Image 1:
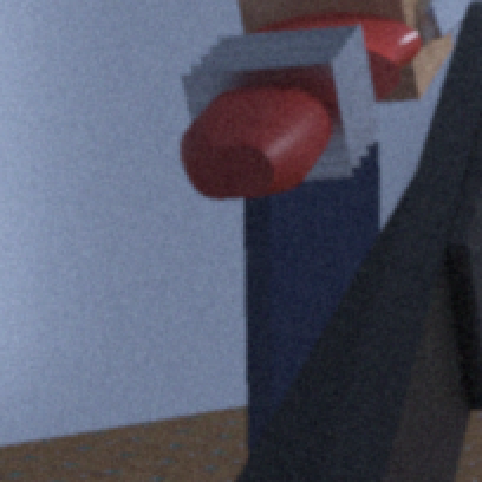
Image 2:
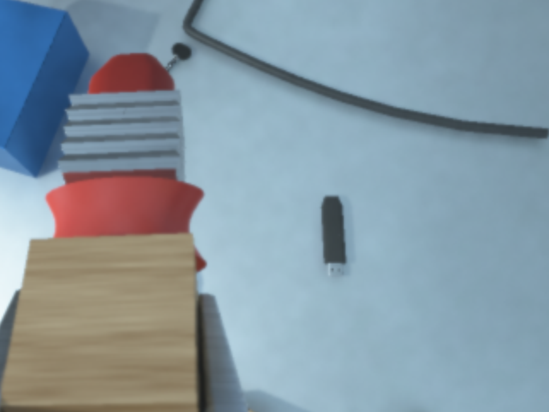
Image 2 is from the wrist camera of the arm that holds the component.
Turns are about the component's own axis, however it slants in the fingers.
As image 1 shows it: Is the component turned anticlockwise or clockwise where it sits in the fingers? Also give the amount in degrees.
7 deg clockwise
